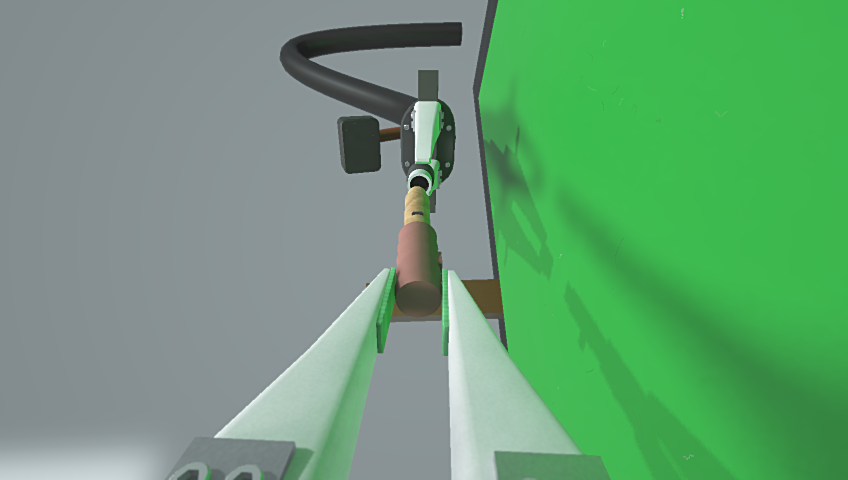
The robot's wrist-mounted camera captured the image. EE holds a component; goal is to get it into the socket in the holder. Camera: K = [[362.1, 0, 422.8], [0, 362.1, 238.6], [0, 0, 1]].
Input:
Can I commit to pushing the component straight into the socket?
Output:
No. Tilt the component's tail end 4° left and 3° toward the camera, pivoting on its tip. Shift the component 2.1 mm away from the camera. Then push it straight in.
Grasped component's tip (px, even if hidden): (417, 194)
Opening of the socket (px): (419, 185)
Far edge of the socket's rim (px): (417, 194)
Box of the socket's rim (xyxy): [409, 175, 428, 194]
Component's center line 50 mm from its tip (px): (417, 236)
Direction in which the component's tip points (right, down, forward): [-0.02, -0.49, 0.87]
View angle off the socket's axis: 18°
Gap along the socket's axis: 25.2 mm
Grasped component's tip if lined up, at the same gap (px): (417, 198)
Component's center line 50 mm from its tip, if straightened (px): (410, 231)
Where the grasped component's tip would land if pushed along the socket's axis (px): (419, 181)
